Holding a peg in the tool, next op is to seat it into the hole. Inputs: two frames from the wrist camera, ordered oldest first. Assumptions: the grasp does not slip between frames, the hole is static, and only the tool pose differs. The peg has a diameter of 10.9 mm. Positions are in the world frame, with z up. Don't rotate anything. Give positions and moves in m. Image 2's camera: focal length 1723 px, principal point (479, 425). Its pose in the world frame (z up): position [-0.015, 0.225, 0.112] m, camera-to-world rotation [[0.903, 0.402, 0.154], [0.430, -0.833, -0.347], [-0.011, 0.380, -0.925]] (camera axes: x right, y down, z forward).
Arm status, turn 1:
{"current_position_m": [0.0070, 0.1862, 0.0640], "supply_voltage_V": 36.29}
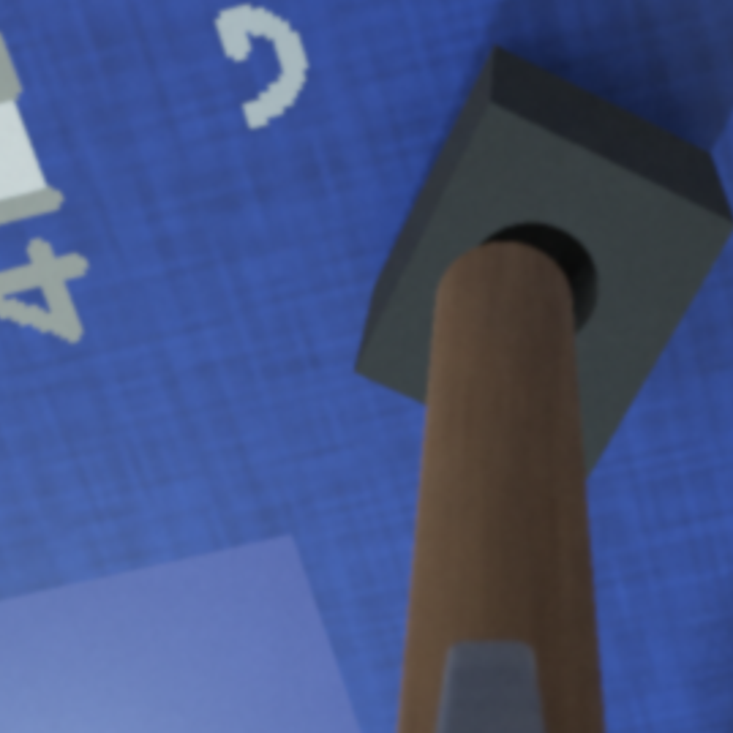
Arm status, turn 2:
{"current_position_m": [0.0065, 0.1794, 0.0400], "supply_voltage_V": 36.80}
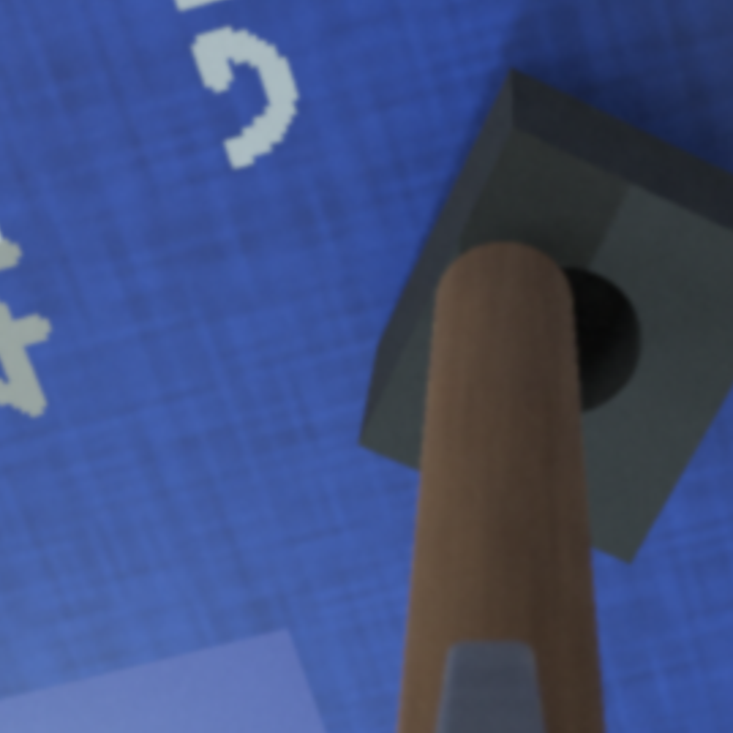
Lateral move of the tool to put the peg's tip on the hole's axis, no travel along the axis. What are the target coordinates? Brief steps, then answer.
Now at [0.0065, 0.1794, 0.0400]
Move by [0.0063, -0.0017, 0.0000]
x: 0.0065 + 0.0063 = 0.0128
y: 0.1794 - 0.0017 = 0.1777
z: 0.0400 + 0.0000 = 0.0400
So: [0.0128, 0.1777, 0.0400]

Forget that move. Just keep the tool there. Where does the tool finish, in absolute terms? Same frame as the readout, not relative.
[0.0065, 0.1794, 0.0400]

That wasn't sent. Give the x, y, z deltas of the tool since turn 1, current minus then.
[-0.0005, -0.0068, -0.0240]
